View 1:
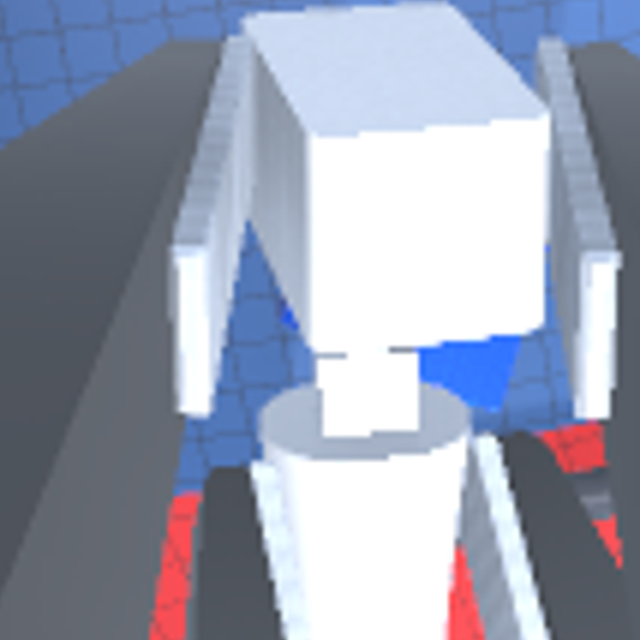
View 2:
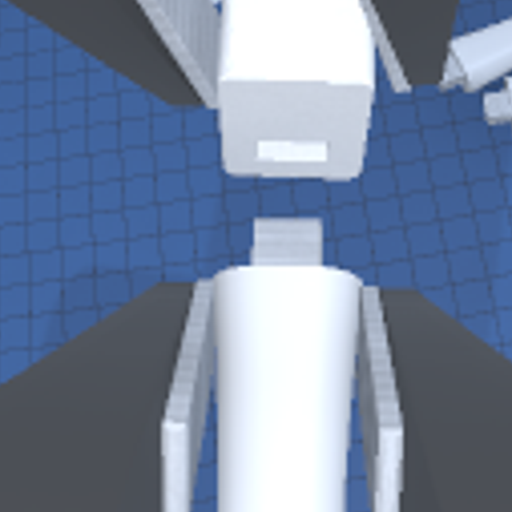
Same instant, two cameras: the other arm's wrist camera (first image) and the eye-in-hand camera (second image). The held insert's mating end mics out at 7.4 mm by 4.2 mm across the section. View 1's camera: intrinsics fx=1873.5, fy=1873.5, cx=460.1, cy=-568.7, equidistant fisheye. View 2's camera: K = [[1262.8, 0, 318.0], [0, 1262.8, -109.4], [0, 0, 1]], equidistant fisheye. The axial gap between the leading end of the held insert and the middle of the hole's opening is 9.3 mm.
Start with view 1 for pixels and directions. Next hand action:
Twist the held insert 4 degrees clockwise, as seen from its tail end. Then slide it straight in.

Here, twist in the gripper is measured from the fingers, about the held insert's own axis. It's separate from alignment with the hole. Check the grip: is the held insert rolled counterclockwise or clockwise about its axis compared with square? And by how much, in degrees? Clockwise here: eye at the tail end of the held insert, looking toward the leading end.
Hard to tell from this view: probably between 0 degrees and 29 degrees counterclockwise. I'd look again from closer, or from another side.
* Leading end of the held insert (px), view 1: x=364, y=343
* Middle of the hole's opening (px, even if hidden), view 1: x=365, y=237
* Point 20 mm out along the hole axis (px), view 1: x=365, y=458
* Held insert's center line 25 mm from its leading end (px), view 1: x=365, y=598
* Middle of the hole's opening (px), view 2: x=290, y=151
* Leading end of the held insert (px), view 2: x=288, y=226
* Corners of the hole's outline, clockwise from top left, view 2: x=254, y=140, x=327, y=143, x=326, y=161, x=255, y=159
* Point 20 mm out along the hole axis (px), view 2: x=286, y=317
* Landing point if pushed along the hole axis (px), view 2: x=290, y=151
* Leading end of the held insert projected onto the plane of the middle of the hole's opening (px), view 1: x=365, y=237

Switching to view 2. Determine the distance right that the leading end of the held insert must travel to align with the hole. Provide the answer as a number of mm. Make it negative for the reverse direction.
0.0
